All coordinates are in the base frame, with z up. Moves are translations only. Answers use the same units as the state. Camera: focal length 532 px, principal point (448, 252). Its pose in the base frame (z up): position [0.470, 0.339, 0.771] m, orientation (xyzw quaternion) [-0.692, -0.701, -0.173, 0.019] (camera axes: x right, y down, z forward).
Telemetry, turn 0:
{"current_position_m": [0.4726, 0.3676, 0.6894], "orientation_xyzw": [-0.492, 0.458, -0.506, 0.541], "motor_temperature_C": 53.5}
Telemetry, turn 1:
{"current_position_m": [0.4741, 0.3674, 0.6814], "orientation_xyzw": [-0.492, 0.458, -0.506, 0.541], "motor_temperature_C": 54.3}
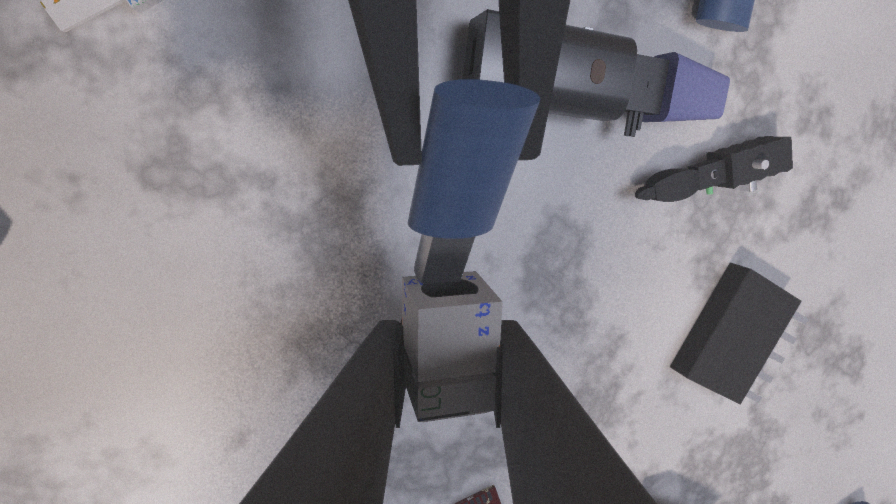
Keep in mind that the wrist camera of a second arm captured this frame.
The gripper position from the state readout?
[0.4741, 0.3674, 0.6814]
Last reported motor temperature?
54.3 C
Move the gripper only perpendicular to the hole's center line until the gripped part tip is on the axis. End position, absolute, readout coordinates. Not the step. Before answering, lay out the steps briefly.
Now at [0.4741, 0.3674, 0.6814]
Move by [0.0005, 0.0013, 0.0051]
x: 0.4741 + 0.0005 = 0.4746
y: 0.3674 + 0.0013 = 0.3687
z: 0.6814 + 0.0051 = 0.6865
So: [0.4746, 0.3687, 0.6865]
